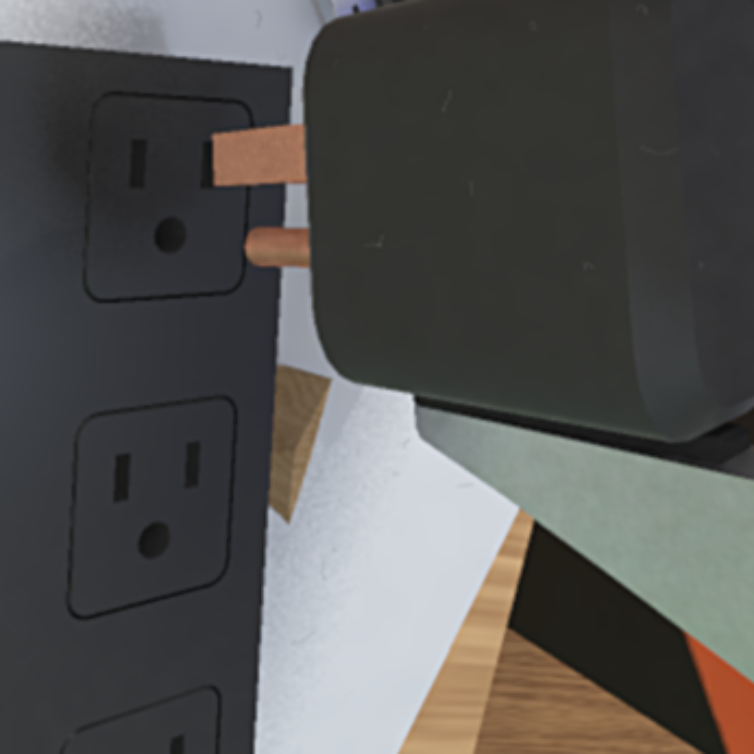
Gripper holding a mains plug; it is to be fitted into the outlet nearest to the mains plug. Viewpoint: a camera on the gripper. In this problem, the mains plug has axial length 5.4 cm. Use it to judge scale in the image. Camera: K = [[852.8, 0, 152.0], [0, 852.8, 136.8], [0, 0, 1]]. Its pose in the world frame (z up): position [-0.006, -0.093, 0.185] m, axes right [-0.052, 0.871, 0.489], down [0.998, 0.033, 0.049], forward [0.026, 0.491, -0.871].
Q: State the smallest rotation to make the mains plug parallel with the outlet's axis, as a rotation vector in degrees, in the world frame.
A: [8, 8, 0]
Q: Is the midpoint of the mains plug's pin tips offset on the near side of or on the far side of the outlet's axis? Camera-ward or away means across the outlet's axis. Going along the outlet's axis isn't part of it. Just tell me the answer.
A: Near side
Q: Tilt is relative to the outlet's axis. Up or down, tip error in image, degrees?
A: Down 9°
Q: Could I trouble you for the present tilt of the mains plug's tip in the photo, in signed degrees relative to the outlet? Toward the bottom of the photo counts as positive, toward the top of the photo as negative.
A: +9°
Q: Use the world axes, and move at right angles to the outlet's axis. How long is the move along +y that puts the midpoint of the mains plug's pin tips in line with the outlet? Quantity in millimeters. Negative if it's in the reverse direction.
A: +2.5
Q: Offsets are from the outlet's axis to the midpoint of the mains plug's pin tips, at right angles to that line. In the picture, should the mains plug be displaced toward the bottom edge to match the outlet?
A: Yes
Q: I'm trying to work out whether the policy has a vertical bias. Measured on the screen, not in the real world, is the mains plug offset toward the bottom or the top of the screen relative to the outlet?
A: Top
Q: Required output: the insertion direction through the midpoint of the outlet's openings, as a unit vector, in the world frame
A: [0.00, 0.00, -1.00]
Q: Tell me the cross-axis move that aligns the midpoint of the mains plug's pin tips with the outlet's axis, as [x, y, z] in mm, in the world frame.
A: [2.4, 2.5, 0.0]
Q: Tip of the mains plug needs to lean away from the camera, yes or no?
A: Yes
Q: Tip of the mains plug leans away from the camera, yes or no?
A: No
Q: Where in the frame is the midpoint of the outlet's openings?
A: (172, 197)
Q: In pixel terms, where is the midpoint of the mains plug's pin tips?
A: (254, 200)
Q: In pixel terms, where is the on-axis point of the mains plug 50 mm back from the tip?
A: (683, 187)
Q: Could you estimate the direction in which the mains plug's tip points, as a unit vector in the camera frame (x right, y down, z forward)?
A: [-0.61, 0.08, 0.78]
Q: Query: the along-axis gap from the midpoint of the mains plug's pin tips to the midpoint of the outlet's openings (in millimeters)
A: 24.5 mm
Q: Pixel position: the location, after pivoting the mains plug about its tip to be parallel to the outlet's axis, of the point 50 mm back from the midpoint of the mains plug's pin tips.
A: (637, 273)
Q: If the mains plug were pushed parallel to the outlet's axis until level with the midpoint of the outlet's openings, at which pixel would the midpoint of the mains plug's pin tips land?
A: (159, 182)
